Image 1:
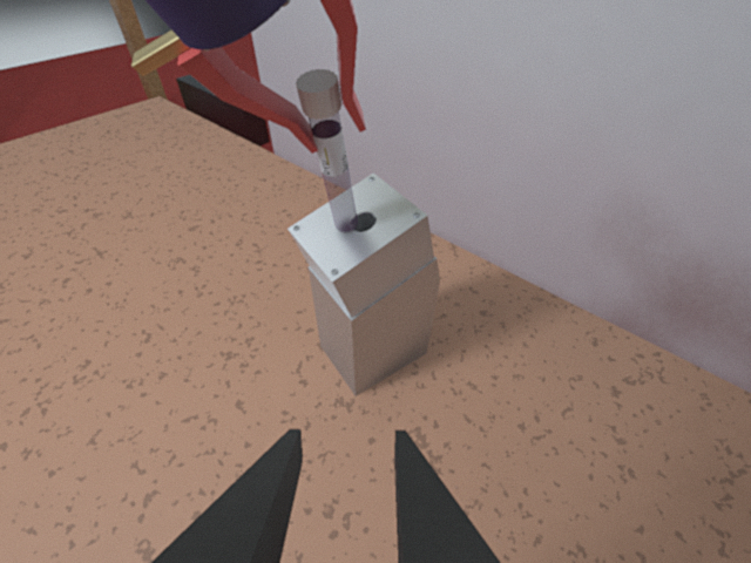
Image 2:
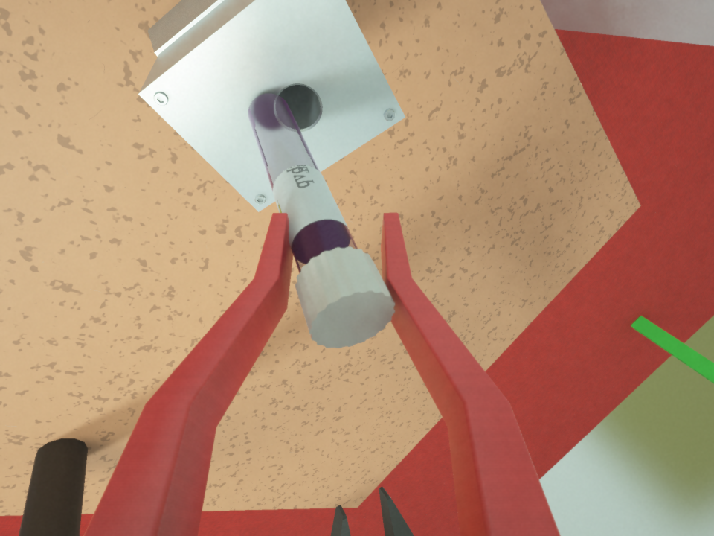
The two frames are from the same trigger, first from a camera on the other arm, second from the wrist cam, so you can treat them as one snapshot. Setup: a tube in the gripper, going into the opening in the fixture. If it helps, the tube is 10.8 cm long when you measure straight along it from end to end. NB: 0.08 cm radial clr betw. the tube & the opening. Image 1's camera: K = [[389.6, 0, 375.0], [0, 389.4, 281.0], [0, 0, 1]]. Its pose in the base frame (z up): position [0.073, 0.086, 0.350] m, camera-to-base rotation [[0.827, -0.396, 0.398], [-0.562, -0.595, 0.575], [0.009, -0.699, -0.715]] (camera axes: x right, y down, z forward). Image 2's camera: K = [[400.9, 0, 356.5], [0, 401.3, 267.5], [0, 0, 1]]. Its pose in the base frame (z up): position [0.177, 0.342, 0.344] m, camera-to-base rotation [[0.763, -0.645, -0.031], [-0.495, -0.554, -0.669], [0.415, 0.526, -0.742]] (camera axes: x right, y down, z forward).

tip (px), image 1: (346, 224)
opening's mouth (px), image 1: (363, 221)
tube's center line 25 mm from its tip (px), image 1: (341, 199)
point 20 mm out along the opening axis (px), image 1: (356, 201)
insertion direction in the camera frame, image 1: [0.22, 0.56, 0.80]
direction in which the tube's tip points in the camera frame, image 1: [0.08, 0.54, 0.84]
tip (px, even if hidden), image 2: (268, 113)
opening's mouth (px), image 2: (298, 108)
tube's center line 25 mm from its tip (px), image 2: (281, 144)
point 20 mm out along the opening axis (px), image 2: (303, 130)
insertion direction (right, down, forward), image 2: [-0.19, -0.68, 0.71]
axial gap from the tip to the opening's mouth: 1.3 mm
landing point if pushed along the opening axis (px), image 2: (268, 111)
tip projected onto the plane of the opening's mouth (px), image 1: (347, 225)
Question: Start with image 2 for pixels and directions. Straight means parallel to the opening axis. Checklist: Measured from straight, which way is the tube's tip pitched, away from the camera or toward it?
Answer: The tip is pitched 4° toward the camera.
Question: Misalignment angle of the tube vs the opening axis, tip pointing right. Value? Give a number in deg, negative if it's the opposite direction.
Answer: -8
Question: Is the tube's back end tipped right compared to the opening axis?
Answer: yes
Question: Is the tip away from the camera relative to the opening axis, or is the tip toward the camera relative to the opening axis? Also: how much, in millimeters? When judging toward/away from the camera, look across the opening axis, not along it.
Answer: 0.0 mm
